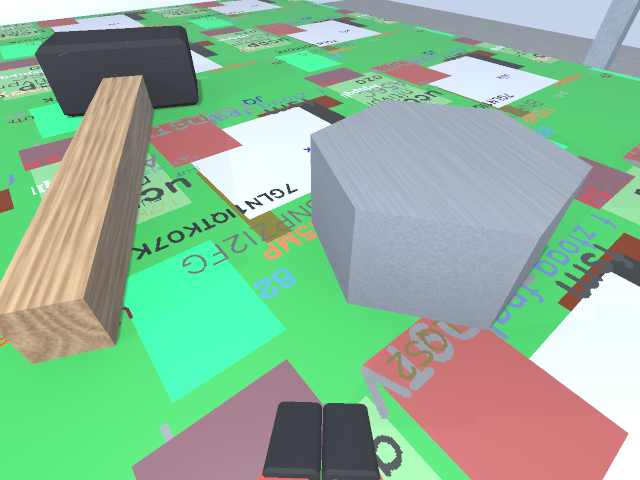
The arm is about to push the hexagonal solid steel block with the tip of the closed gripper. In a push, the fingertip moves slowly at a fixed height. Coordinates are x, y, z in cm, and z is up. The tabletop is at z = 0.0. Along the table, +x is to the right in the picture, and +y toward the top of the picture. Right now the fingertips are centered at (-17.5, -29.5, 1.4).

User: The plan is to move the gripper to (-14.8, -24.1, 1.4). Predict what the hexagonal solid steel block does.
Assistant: It slides along with almost no turn.

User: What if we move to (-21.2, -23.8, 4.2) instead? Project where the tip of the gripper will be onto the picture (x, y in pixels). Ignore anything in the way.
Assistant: (187, 173)

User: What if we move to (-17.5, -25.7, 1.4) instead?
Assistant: (321, 293)
